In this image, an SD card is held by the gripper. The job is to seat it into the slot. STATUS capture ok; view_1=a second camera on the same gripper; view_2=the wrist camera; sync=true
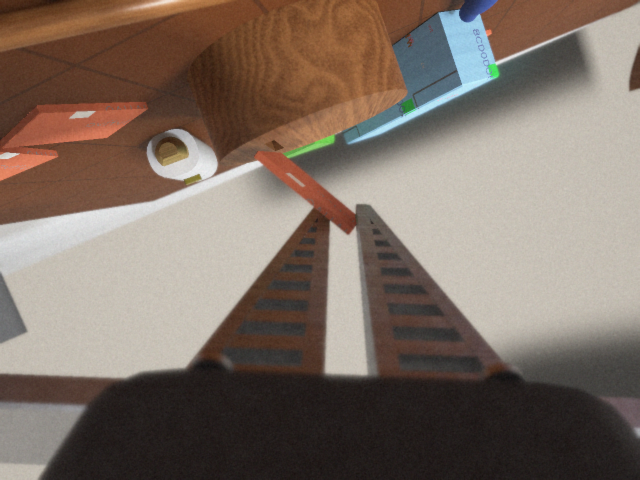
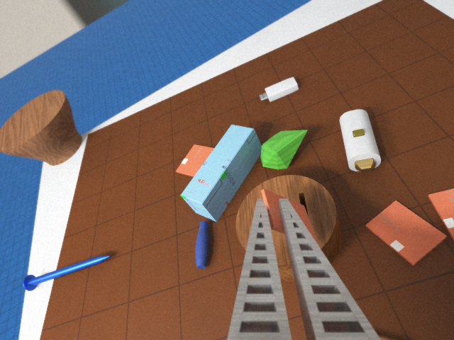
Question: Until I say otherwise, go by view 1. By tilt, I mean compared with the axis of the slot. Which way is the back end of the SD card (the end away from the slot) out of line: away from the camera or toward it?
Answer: Toward it
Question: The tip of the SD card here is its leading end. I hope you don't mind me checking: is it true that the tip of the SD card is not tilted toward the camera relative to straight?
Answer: Yes
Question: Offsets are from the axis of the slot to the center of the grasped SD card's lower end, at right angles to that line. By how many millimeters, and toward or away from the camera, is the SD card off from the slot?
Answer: 10.7 mm toward the camera.
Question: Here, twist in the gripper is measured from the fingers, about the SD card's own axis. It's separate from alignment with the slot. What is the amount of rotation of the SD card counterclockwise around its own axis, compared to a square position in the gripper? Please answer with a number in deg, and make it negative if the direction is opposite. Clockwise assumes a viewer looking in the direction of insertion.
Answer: 13
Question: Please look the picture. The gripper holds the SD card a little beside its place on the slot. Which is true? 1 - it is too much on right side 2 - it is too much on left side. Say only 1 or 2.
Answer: 2
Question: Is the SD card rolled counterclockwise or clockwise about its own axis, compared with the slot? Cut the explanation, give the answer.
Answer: Counterclockwise
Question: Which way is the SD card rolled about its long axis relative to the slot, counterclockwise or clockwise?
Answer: Counterclockwise
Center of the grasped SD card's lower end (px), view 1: (268, 154)
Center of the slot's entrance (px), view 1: (274, 146)
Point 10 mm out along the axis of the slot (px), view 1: (286, 176)
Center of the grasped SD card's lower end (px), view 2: (309, 224)
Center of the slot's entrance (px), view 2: (304, 210)
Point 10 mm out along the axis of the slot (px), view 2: (300, 201)
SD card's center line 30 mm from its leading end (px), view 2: (270, 209)
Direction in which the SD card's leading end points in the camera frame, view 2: [0.79, 0.34, 0.51]
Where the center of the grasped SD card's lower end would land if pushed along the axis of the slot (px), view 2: (310, 226)
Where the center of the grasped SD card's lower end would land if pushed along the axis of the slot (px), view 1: (264, 144)
